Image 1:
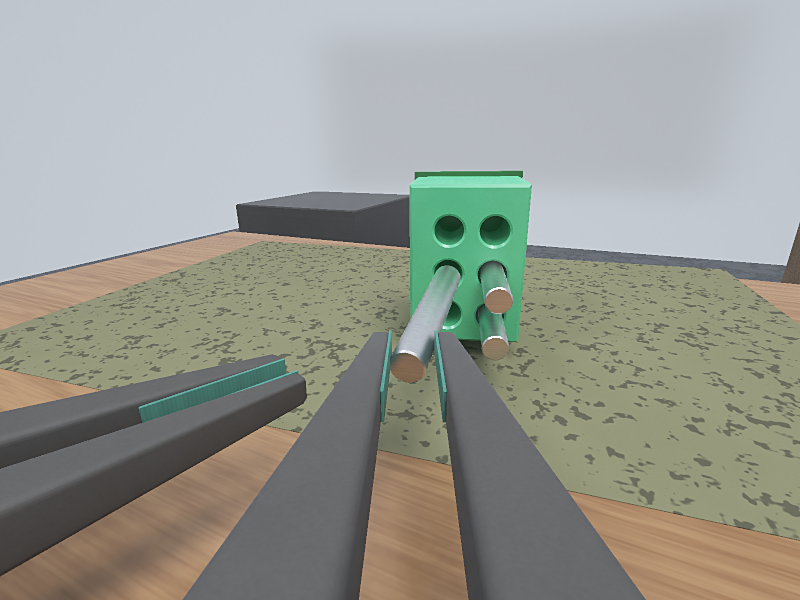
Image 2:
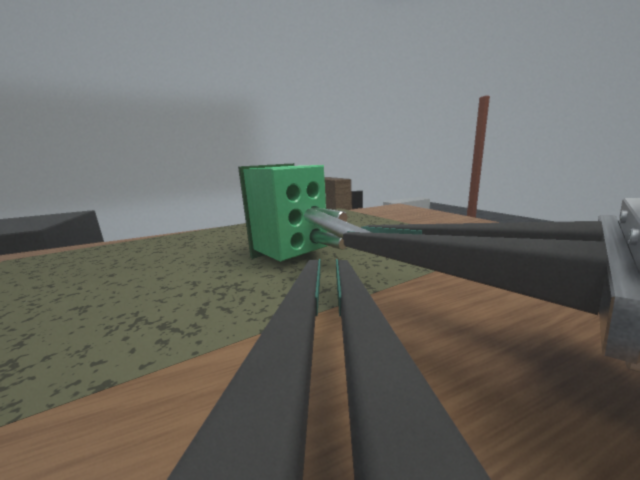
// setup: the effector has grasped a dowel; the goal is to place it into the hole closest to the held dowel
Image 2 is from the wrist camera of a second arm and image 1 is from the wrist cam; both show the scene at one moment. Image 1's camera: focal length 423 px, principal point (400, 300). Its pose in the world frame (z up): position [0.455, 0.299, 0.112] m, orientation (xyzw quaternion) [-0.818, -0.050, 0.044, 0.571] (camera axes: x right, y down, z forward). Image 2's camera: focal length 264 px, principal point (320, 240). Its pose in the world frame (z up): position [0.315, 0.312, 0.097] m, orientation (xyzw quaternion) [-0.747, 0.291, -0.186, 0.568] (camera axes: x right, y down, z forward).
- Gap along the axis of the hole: 21.1 mm
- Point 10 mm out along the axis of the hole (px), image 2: (302, 218)
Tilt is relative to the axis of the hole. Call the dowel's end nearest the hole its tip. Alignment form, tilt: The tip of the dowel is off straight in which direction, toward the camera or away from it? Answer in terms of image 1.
The tip is off straight by 6° toward the camera.
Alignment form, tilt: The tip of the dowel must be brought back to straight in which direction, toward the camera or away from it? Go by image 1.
The tip must be brought back 6° away from the camera.
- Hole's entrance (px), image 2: (295, 217)
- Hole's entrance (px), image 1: (448, 274)
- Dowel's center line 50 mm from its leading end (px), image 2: (345, 230)
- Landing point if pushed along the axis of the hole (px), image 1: (448, 265)
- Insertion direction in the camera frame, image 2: [-0.65, -0.19, 0.74]
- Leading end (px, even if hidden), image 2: (309, 215)
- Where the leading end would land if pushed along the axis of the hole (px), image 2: (295, 212)
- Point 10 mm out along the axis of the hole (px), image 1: (447, 280)
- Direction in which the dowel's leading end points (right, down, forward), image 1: [0.27, -0.42, 0.87]
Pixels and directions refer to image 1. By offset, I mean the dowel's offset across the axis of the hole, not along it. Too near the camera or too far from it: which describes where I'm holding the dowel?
Too near the camera.
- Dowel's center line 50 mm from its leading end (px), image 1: (424, 328)
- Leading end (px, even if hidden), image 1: (447, 277)
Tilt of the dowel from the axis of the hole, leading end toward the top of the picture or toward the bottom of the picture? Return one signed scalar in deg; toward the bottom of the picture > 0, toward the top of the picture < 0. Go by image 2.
-8
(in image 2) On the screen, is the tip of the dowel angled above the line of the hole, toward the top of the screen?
Yes
